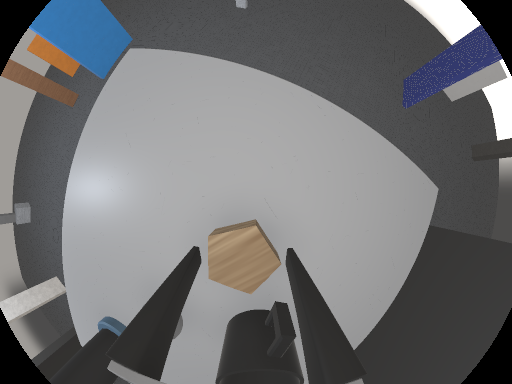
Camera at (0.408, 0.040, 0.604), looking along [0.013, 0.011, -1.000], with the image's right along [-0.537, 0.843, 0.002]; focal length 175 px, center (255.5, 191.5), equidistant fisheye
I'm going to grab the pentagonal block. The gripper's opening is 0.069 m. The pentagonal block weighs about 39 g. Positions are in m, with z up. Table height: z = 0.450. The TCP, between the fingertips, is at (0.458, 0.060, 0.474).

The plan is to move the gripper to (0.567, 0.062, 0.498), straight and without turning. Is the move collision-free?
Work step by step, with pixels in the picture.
Path of the gripper's tip: (242, 256) to (183, 346)
Height above the table: 0.024 m to 0.048 m
After 0.009 m, a finger hits the pentagonal block at (281, 264).
Answer: No

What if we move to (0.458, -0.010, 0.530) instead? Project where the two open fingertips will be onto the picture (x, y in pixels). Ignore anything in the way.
(90, 214) and (180, 223)

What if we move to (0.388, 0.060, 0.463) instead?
(246, 181) and (327, 182)

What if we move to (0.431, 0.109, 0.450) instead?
(267, 250) and (336, 246)
